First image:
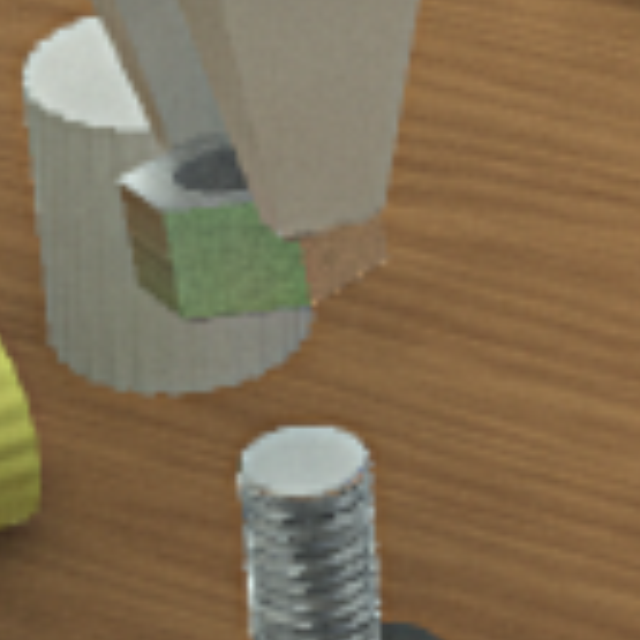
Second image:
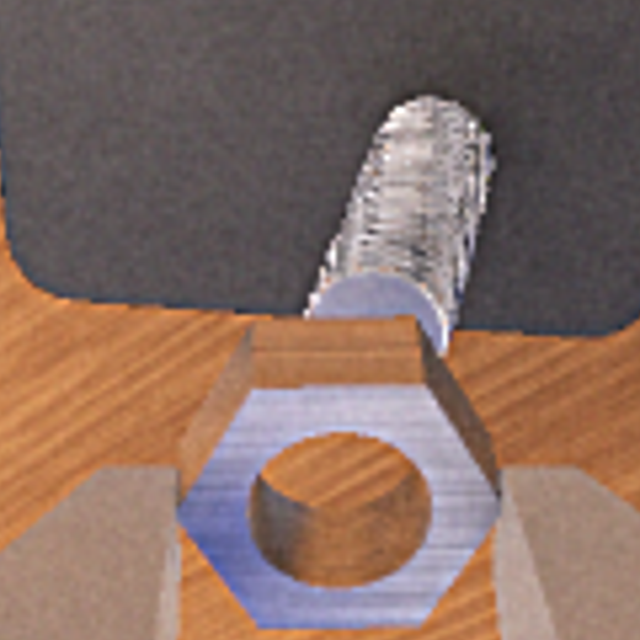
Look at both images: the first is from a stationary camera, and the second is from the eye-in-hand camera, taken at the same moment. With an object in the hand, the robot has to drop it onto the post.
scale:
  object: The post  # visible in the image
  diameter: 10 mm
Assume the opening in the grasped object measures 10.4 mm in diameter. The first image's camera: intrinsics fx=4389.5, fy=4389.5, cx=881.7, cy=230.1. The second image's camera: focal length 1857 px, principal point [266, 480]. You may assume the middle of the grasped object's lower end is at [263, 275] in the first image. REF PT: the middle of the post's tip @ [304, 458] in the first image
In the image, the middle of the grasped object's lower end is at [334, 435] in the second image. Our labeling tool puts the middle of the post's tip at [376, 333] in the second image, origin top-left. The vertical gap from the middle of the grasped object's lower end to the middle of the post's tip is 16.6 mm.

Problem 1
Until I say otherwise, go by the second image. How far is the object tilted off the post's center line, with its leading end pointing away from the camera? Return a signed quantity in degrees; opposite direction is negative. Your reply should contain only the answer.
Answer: 4
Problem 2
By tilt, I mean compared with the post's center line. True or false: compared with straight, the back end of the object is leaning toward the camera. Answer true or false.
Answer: true
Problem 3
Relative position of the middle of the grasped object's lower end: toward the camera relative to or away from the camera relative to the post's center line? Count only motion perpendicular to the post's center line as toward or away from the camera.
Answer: toward
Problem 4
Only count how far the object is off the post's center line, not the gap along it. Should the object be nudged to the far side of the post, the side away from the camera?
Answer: Yes
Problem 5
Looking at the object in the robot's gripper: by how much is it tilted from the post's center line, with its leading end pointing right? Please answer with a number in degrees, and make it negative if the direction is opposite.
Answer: -11
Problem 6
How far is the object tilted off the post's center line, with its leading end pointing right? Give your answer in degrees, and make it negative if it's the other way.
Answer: -11
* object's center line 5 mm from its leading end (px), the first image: [252, 211]
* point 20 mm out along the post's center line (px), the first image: [287, 227]
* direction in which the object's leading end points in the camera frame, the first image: [0.11, 0.93, 0.35]
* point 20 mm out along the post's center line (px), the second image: [324, 495]
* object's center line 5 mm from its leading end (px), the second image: [337, 479]
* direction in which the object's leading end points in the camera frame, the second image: [0.00, -0.53, 0.85]
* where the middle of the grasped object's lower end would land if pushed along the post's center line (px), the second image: [377, 306]
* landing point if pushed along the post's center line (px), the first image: [278, 465]
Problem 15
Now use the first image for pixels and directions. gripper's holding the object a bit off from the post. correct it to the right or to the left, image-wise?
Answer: to the right
